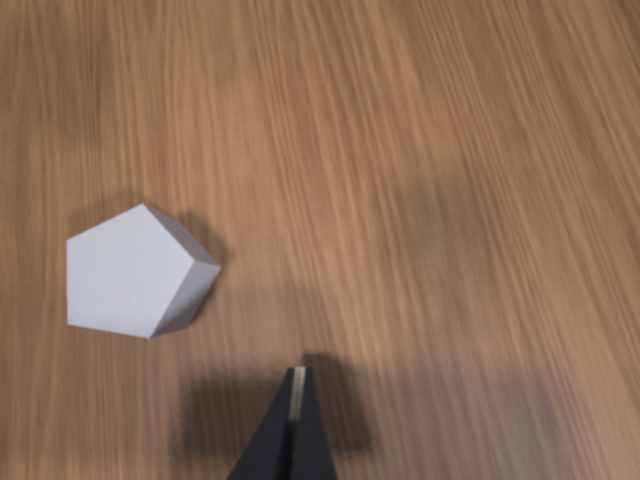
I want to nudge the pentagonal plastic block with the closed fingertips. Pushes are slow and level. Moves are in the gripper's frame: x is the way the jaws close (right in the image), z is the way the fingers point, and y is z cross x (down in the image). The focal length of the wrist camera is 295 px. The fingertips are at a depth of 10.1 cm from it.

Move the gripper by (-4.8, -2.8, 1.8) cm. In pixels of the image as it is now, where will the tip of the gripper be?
(169, 287)

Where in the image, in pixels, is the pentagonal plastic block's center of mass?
(146, 274)

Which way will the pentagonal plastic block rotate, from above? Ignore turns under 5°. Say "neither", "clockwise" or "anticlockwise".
neither
